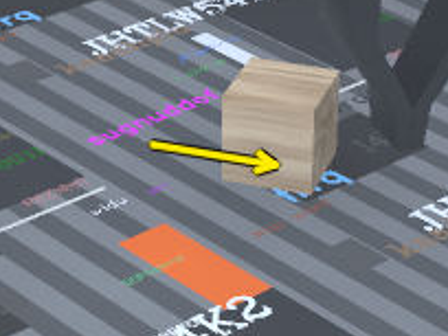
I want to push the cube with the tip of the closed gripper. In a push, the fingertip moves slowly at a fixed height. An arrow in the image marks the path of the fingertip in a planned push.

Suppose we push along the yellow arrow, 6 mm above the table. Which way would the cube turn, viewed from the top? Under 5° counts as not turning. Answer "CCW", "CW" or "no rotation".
CCW
